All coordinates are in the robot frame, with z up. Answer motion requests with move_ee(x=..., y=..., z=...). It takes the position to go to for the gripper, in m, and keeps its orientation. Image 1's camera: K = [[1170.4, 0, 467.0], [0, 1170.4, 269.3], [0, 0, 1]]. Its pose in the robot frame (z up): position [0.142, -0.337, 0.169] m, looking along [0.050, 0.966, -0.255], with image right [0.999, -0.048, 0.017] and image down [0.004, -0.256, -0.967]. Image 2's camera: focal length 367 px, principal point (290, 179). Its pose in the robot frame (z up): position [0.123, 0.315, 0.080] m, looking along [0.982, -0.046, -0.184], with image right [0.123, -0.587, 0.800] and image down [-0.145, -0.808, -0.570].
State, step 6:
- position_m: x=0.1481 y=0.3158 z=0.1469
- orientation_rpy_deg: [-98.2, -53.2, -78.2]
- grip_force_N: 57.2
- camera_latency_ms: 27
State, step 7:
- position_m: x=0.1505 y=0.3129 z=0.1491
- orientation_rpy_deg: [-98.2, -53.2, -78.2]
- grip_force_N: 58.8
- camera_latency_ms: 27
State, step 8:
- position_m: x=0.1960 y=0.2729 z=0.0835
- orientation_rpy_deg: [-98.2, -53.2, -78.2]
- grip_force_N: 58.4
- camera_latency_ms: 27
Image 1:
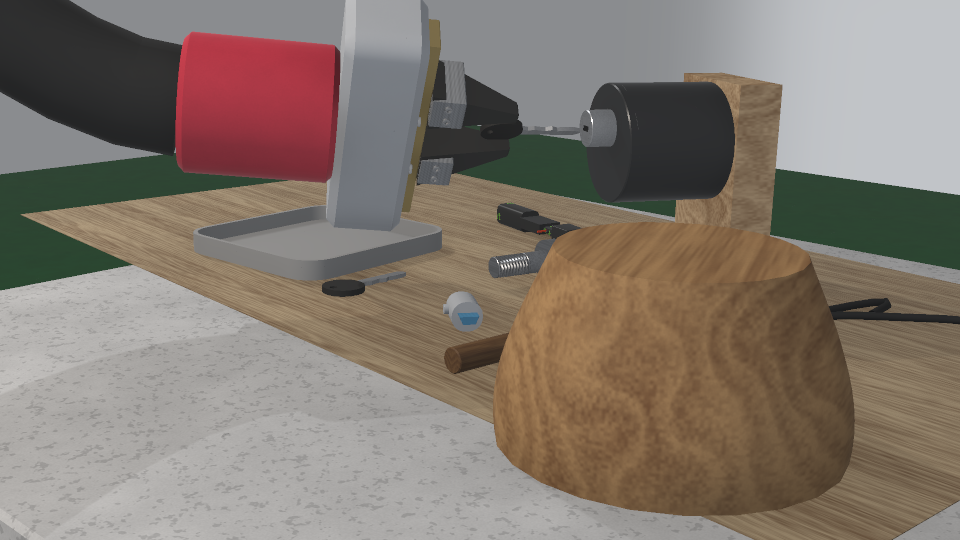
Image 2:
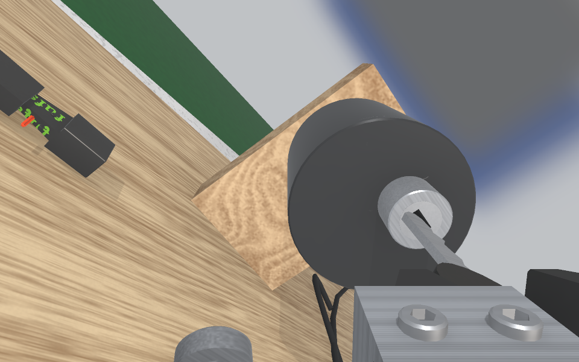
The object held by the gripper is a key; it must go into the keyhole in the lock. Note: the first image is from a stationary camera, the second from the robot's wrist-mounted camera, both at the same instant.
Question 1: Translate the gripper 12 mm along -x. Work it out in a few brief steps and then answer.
Now at x=0.1960 y=0.2729 z=0.0835
Move by x=-0.0120 y=0.0000 z=0.0000
x: 0.1960 - 0.0120 = 0.1840
y: 0.2729 + 0.0000 = 0.2729
z: 0.0835 + 0.0000 = 0.0835
So: move_ee(x=0.1840, y=0.2729, z=0.0835)
